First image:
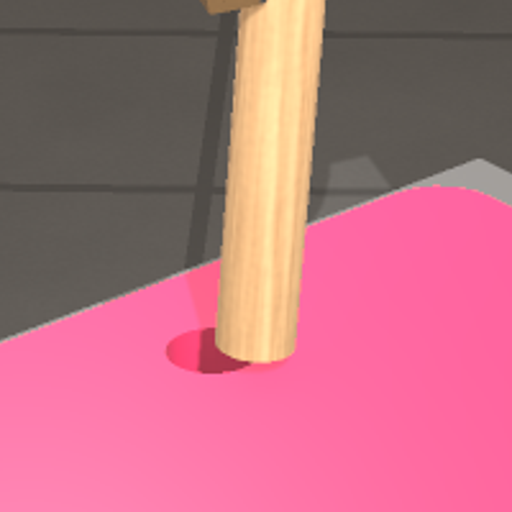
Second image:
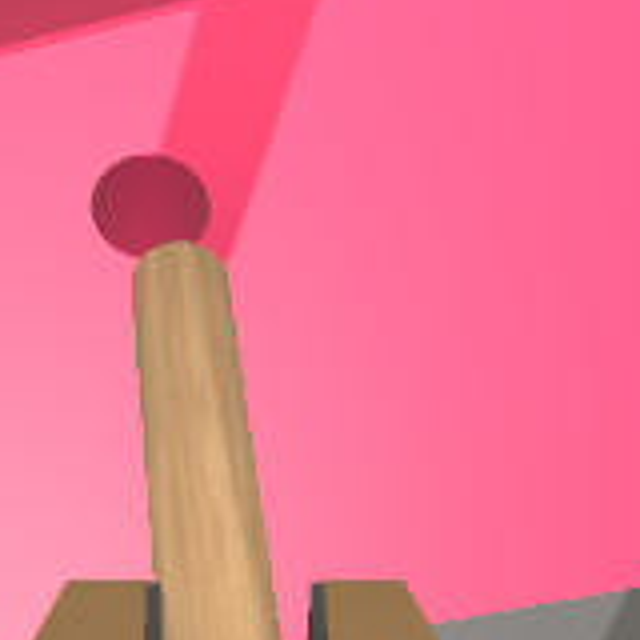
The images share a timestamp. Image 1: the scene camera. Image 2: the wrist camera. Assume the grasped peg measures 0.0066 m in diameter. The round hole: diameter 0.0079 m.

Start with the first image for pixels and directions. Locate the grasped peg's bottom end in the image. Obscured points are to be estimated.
(255, 343)
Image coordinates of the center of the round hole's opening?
(213, 350)
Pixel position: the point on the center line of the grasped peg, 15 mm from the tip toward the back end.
(268, 177)
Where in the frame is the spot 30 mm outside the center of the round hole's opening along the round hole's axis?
(207, 19)
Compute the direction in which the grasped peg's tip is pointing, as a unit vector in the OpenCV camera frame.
[-0.06, 0.88, 0.46]
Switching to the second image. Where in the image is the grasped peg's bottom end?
(179, 284)
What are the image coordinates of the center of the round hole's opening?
(150, 208)
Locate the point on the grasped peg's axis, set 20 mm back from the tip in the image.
(201, 478)
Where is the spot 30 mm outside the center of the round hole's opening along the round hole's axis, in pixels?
(131, 506)
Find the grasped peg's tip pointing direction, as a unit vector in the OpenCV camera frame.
[-0.09, -0.74, 0.67]
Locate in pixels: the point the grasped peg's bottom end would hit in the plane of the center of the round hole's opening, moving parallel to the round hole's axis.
(180, 265)
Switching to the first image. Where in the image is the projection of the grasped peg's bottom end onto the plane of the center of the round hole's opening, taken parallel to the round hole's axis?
(255, 368)
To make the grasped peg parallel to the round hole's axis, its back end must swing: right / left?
Left
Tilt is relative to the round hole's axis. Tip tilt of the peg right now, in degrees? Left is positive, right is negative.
+5°
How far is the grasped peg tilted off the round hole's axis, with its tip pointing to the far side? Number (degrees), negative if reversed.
-2
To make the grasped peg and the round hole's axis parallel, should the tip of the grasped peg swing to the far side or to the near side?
Far side
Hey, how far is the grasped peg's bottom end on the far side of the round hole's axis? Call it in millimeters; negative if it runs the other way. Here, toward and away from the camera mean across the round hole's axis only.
-3.2
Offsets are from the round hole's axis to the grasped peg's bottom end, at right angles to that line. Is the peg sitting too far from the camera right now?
No
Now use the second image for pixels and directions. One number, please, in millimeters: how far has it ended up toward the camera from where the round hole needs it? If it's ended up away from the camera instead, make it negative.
-4.2 mm
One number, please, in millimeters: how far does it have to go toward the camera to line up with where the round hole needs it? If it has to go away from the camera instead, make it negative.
+4.2 mm
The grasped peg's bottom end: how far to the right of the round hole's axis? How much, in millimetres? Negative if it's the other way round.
2.2
